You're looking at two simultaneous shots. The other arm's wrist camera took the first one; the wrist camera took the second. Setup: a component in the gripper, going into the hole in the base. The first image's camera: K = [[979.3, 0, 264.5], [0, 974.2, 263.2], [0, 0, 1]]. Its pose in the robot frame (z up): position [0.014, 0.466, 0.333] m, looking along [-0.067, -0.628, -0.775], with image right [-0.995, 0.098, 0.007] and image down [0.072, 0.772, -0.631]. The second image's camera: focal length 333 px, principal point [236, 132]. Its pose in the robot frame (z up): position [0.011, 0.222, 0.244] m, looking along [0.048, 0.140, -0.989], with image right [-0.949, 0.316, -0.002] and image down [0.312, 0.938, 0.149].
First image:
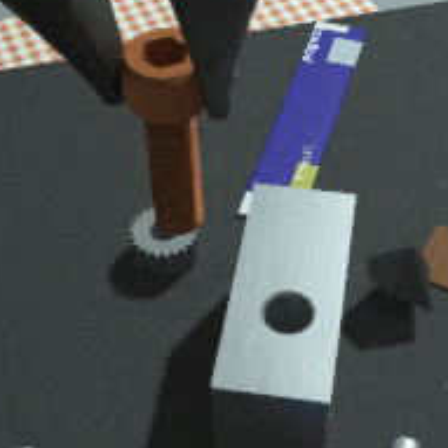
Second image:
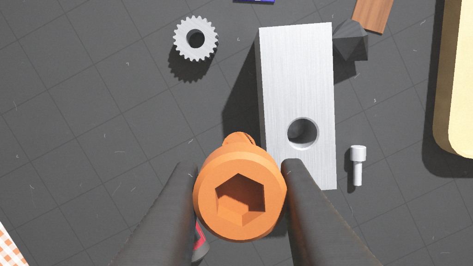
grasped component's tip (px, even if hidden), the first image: [179, 218]
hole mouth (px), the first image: [287, 312]
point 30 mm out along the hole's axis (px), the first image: [290, 259]
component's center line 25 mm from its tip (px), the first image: [174, 165]
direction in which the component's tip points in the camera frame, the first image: [-0.01, 0.63, 0.78]
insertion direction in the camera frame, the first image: [-0.01, 0.63, 0.78]
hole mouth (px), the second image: [302, 133]
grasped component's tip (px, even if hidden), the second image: [238, 148]
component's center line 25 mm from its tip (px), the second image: [239, 160]
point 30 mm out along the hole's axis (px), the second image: [314, 142]
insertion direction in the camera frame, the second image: [0.00, -0.15, 0.99]
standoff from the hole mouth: 41 mm
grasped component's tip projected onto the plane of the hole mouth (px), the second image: [238, 134]
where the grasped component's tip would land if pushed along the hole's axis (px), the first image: [186, 294]

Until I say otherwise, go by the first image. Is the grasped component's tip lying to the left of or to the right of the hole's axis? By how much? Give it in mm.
36 mm left

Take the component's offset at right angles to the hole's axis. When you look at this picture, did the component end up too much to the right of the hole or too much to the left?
left

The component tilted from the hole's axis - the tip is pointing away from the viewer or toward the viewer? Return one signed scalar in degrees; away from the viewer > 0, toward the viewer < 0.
0.0

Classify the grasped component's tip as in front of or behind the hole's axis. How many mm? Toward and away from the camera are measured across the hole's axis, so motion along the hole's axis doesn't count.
9 mm behind

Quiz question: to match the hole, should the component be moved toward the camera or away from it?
Toward it

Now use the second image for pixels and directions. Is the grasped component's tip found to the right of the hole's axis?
no

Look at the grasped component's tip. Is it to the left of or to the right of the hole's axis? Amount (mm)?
37 mm left
